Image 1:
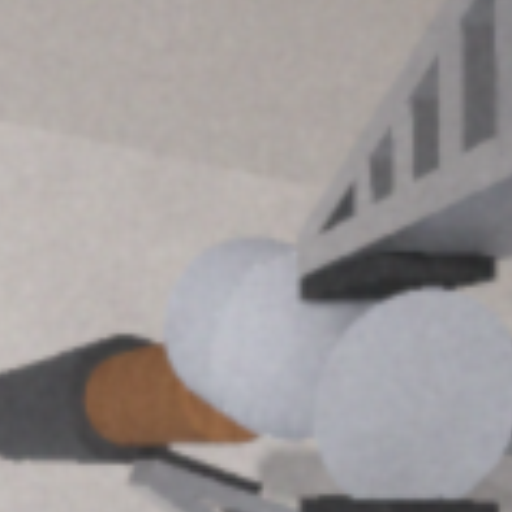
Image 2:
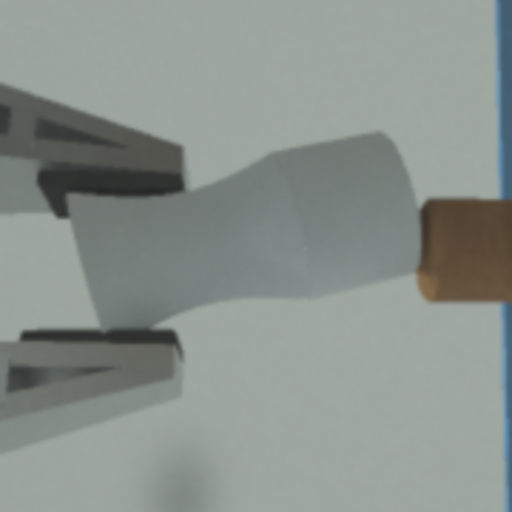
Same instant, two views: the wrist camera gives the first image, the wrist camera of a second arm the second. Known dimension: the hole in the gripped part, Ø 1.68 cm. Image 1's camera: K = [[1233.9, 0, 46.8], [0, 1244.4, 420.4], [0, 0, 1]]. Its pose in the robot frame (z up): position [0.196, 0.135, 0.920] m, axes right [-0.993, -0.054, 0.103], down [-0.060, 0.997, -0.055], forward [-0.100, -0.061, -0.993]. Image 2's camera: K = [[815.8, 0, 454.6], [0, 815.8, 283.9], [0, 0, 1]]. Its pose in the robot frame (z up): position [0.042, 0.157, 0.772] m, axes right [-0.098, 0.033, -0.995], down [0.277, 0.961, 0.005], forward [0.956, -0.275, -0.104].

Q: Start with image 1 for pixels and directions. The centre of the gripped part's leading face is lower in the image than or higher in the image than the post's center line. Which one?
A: higher

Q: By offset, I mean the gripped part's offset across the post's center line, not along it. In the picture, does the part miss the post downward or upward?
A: It misses upward in the picture.
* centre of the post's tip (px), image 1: x=236, y=384
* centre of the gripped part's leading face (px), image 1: x=245, y=322
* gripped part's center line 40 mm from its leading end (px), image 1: x=404, y=396
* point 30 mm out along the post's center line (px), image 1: x=340, y=369
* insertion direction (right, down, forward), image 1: [-0.22, 0.02, 0.98]
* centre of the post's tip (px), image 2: x=422, y=249
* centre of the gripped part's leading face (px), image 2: x=394, y=203
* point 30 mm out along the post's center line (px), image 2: x=210, y=247
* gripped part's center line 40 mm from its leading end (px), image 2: x=114, y=267
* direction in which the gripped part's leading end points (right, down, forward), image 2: [0.91, -0.25, 0.32]
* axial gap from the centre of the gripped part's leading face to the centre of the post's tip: 3.7 mm
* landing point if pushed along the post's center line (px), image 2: x=419, y=204
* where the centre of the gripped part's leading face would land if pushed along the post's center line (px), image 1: x=234, y=325
